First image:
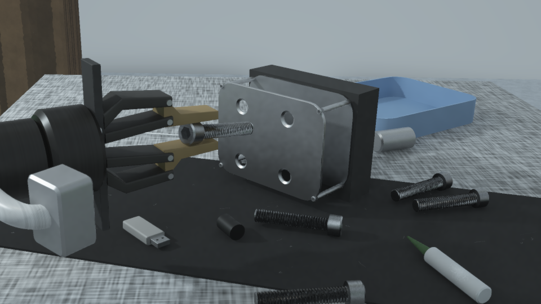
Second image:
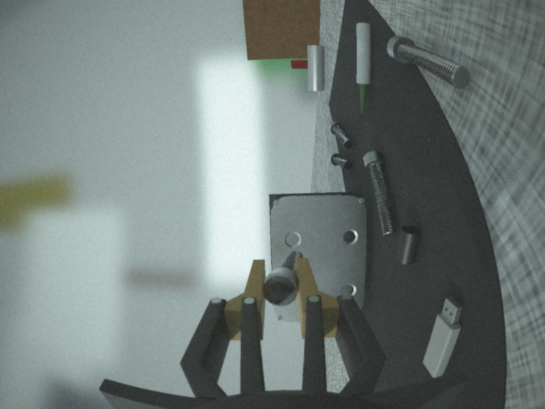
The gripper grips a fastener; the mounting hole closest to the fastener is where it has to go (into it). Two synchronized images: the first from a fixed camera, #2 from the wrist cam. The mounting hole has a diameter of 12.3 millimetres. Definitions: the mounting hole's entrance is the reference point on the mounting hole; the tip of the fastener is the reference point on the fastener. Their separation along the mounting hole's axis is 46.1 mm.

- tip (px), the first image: (248, 128)
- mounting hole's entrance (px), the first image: (287, 119)
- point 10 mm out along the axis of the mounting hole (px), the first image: (280, 121)
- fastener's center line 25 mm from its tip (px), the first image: (229, 129)
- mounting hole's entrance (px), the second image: (292, 239)
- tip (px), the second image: (296, 257)
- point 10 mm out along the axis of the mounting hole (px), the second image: (293, 241)
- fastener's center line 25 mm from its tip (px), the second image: (292, 265)
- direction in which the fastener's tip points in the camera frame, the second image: [0.20, -0.02, 0.98]
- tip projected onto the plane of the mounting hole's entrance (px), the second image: (292, 245)
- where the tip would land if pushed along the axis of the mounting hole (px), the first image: (282, 117)
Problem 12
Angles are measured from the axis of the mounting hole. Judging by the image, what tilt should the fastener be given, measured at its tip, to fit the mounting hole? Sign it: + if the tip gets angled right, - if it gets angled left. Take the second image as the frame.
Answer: -10.1°
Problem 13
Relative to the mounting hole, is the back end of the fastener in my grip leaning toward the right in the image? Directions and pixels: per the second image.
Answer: No
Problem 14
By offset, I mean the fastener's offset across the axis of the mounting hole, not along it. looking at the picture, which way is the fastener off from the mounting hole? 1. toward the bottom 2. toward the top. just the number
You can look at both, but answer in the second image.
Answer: 1
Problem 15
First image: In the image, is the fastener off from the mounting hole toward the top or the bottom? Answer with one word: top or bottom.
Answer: top
